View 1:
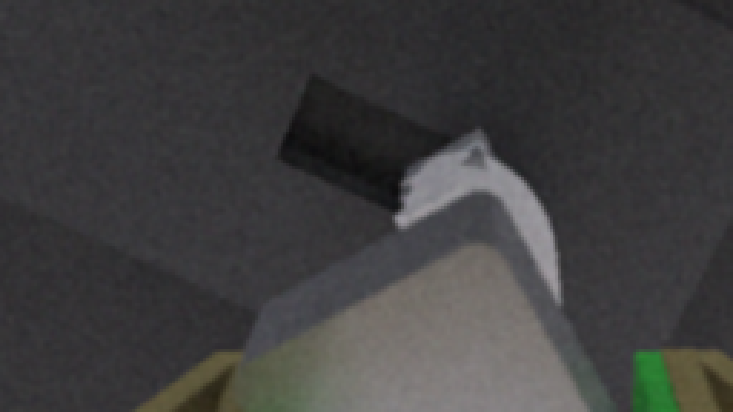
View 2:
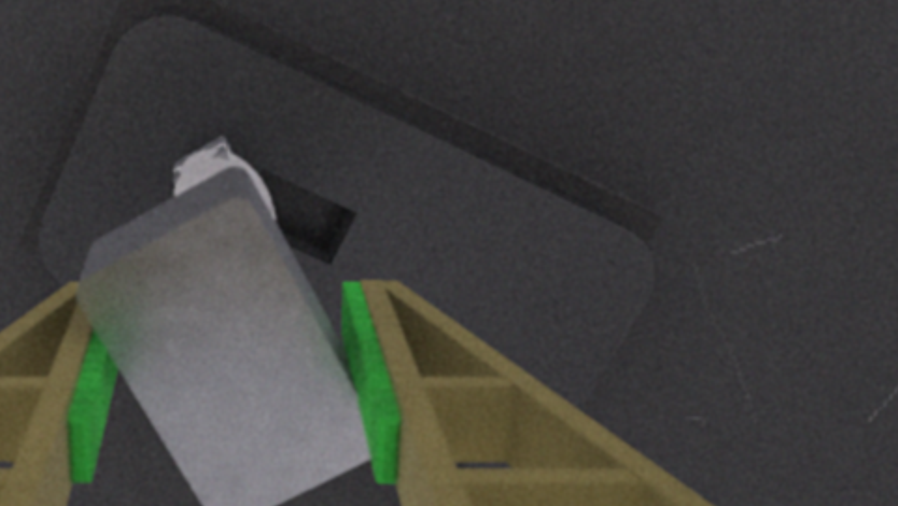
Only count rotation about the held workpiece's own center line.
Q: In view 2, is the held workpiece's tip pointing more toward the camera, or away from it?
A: Away
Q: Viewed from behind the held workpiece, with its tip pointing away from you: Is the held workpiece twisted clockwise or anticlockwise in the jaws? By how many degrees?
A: Anticlockwise, 29°
